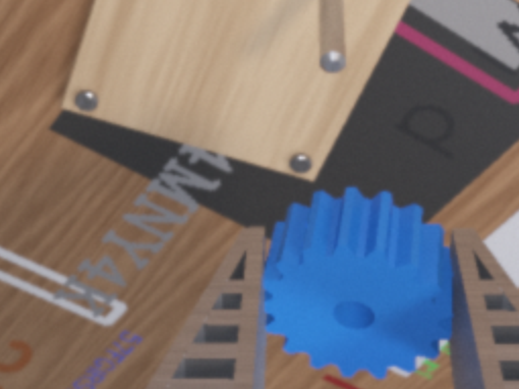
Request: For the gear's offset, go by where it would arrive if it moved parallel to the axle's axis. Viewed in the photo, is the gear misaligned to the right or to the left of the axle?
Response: Right

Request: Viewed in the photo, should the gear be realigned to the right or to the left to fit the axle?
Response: Left

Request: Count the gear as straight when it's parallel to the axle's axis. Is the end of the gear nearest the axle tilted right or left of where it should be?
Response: right

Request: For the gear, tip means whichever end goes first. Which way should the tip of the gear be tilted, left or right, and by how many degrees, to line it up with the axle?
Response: Left, 8 degrees
